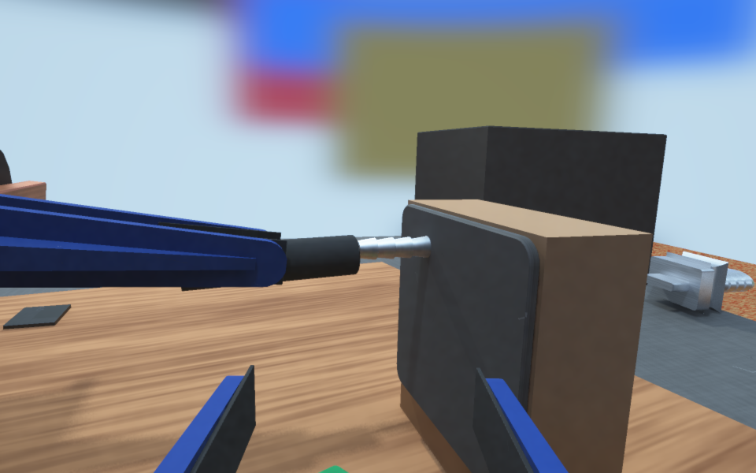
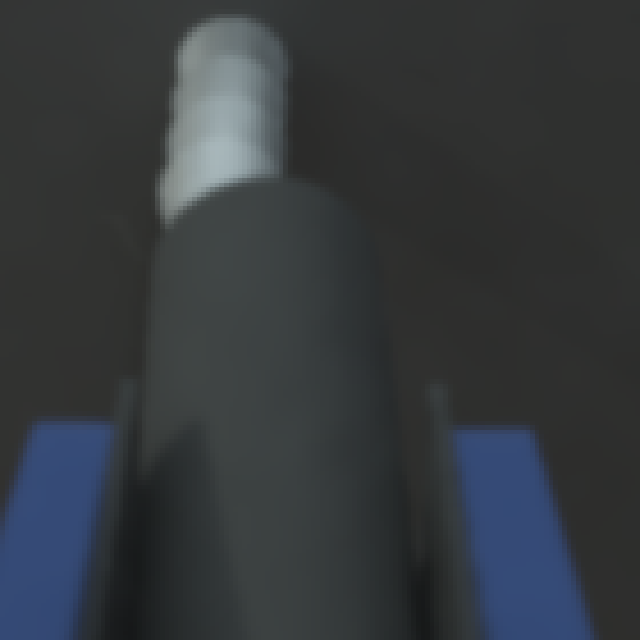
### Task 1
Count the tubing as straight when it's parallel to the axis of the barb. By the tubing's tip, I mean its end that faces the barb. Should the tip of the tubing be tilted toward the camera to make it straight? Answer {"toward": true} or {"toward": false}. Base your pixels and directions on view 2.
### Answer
{"toward": false}
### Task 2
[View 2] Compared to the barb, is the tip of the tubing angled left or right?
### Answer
Left.
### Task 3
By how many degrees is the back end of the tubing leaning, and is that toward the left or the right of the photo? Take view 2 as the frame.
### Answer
2°, toward the right.
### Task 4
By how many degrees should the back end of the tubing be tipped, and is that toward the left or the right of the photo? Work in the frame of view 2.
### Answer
2°, toward the left.
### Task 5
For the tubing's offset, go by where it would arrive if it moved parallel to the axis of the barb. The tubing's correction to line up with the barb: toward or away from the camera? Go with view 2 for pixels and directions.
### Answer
Toward
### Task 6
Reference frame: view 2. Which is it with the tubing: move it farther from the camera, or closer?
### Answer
Move it closer to the camera, 0.9 mm.
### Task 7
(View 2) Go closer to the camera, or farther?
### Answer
Closer.
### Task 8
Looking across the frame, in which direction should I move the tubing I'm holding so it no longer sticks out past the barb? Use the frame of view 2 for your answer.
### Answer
To the left.
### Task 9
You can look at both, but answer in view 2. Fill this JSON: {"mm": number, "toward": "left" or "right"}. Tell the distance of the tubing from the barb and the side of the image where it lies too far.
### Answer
{"mm": 2.5, "toward": "right"}
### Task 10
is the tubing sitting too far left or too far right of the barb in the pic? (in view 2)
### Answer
too far right
